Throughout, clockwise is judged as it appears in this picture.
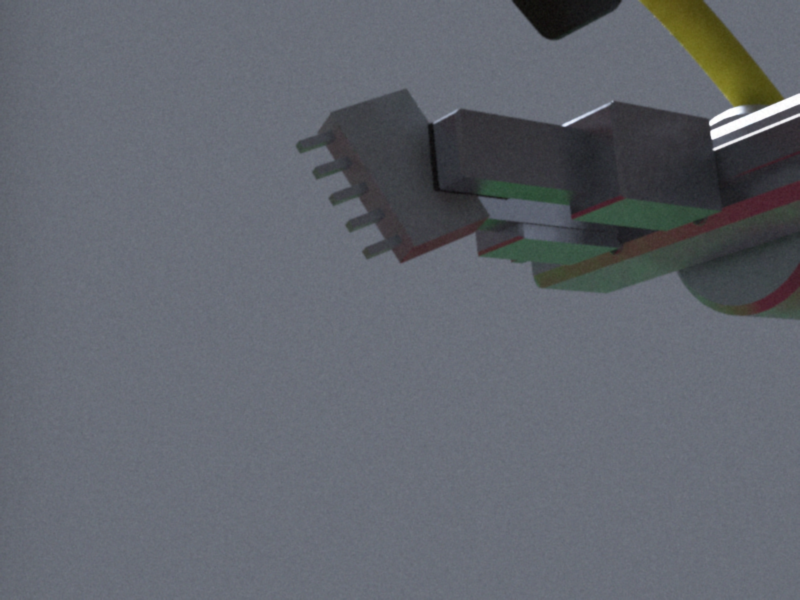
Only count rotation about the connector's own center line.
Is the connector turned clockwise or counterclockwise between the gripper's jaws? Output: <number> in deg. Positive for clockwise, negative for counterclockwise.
-15.8
